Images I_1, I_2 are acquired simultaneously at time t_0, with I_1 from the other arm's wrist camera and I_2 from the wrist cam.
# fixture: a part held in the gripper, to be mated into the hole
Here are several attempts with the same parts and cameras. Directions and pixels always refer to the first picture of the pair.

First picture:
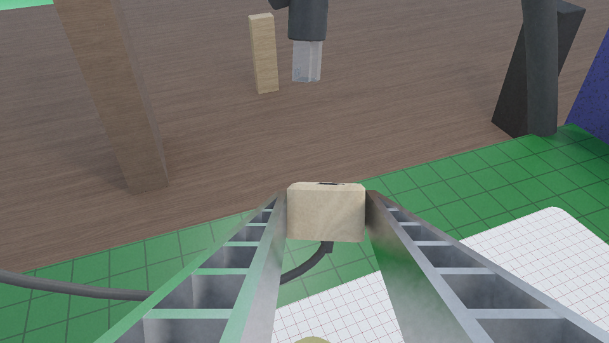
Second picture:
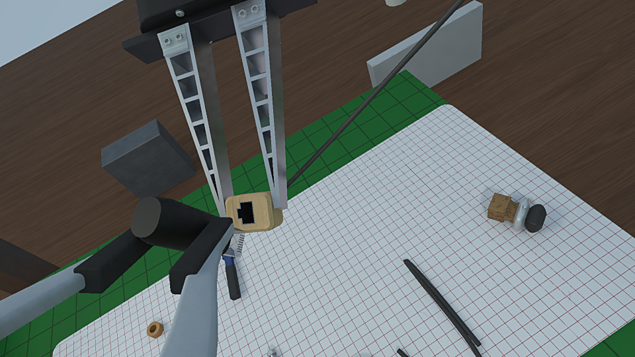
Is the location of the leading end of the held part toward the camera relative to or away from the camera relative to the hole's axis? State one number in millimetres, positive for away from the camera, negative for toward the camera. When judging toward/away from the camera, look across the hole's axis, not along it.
+11.0
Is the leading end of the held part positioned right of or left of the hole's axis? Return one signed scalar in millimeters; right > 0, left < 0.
-9.6
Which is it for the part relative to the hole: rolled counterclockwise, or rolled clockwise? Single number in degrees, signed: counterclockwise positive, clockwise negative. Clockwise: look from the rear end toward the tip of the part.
-8.7
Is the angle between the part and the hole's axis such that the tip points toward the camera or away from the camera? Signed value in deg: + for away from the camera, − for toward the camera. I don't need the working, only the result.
+21.7
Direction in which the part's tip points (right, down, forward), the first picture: [-0.05, 0.92, 0.38]
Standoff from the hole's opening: 40.1 mm

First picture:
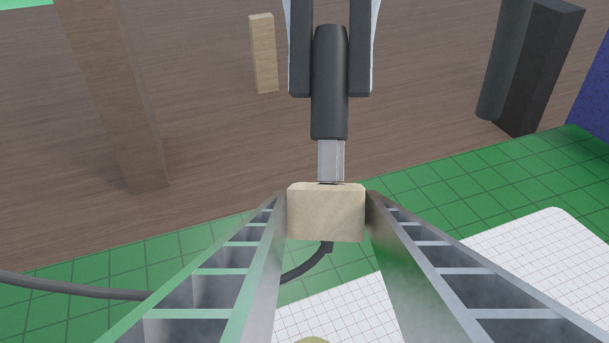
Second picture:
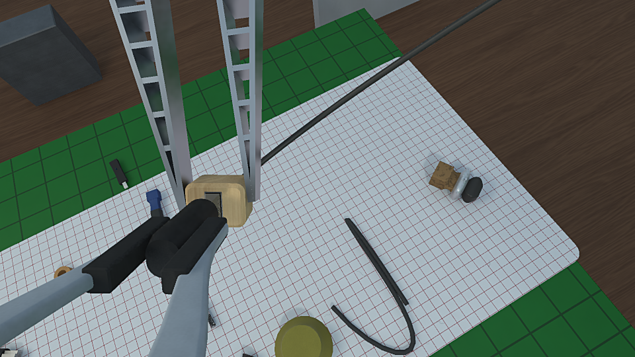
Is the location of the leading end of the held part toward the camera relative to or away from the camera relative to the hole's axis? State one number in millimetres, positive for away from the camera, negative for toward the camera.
0.0
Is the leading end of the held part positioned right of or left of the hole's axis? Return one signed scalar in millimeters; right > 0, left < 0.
0.0
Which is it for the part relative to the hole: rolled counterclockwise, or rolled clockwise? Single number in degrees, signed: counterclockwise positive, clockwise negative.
0.0
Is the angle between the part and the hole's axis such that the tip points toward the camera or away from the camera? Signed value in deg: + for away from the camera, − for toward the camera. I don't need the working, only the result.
0.0
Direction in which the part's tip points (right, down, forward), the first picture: [-0.02, 1.00, 0.01]
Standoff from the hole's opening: 0.9 mm

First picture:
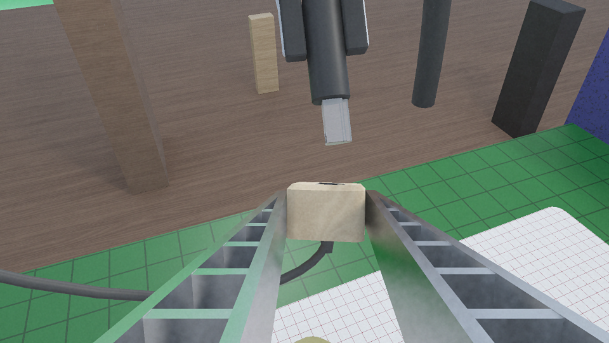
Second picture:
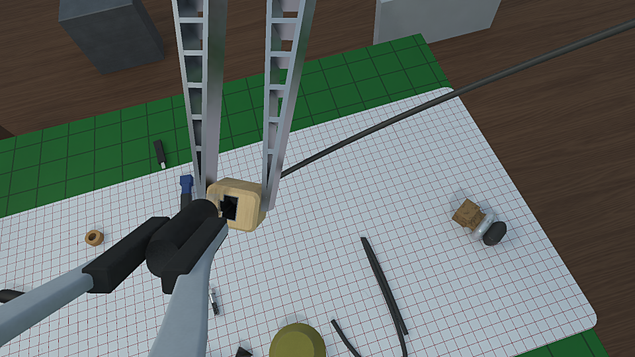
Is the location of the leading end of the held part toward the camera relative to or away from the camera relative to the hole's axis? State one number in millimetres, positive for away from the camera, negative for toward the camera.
-4.9
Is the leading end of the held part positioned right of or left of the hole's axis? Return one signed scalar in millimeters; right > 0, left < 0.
+2.4
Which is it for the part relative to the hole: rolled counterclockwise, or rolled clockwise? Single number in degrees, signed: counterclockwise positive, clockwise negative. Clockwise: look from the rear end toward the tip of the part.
+9.0
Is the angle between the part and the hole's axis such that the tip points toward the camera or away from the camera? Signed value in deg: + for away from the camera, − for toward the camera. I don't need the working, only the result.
-1.1
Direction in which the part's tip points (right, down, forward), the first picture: [0.11, 0.99, -0.02]
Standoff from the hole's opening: 14.4 mm

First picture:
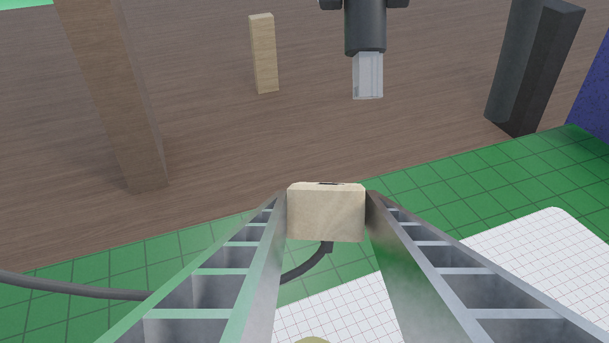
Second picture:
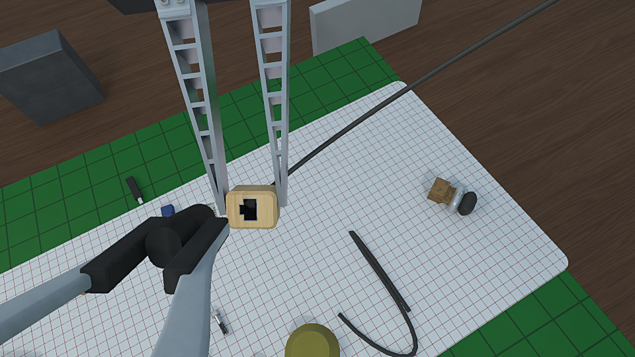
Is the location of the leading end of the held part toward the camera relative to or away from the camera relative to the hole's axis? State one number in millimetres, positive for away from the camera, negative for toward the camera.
-5.9
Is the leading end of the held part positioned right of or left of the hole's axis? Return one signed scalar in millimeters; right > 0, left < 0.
+12.5
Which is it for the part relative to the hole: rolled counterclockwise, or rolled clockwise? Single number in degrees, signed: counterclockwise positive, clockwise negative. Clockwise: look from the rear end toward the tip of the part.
+13.2
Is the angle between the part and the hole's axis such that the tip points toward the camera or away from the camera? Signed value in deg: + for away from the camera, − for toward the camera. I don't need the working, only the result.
+5.7
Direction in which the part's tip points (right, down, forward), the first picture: [0.02, 0.99, 0.10]
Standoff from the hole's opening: 30.2 mm

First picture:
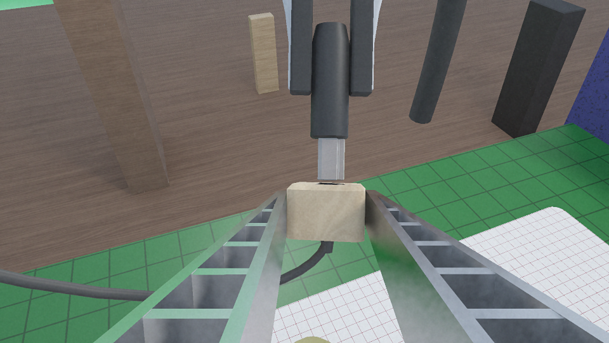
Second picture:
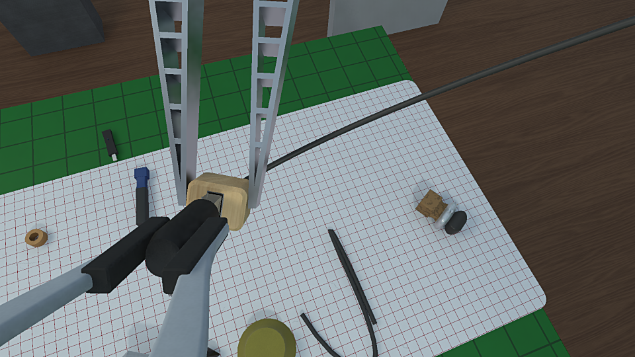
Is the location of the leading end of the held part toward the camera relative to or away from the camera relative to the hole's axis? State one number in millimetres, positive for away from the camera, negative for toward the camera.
0.0
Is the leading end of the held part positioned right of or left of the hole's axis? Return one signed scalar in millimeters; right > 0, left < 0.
+0.1
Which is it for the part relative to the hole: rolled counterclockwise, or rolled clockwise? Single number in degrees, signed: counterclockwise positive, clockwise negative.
0.0
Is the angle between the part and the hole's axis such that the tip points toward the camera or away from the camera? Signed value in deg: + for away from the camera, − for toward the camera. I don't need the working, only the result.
+0.2
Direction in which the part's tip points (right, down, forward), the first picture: [-0.02, 1.00, 0.01]
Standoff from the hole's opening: 1.5 mm

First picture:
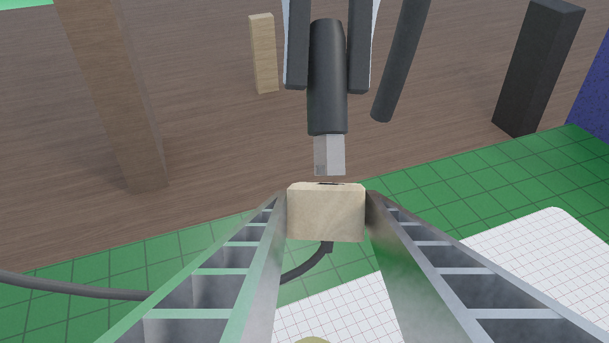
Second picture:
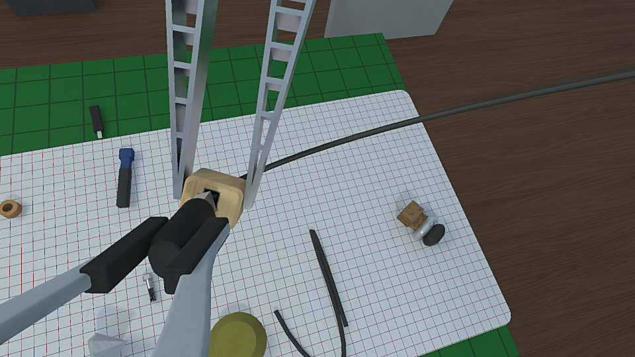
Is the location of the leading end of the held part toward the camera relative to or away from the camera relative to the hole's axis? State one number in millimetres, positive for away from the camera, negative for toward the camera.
0.0
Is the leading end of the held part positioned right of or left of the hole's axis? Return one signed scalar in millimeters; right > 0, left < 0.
+0.1
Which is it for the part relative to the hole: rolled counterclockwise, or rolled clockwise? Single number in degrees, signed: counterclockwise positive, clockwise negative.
+30.7
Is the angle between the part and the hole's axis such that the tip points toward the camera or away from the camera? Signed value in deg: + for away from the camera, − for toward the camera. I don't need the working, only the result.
-0.2
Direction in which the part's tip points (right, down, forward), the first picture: [0.03, 1.00, 0.00]
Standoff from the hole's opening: 2.9 mm
